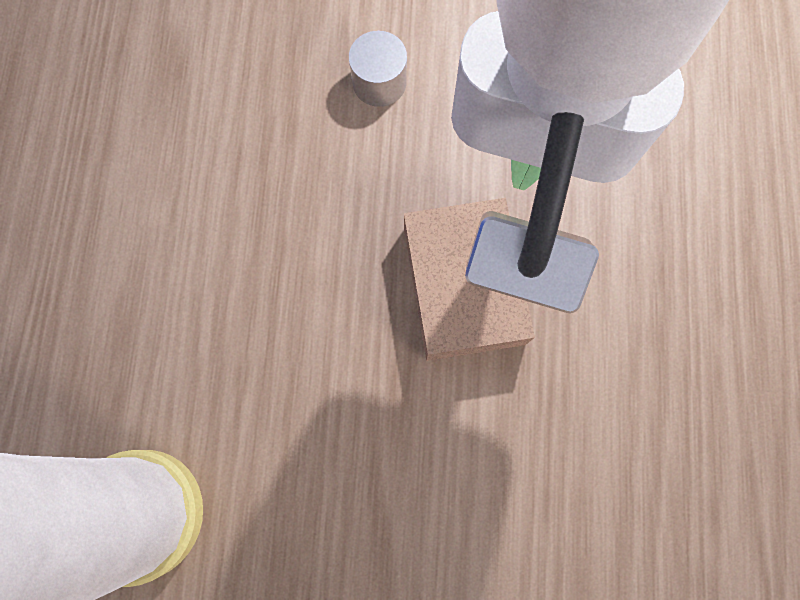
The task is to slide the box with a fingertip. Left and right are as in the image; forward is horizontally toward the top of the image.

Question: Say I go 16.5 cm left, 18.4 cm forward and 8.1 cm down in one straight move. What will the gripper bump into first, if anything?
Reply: The steel cylinder
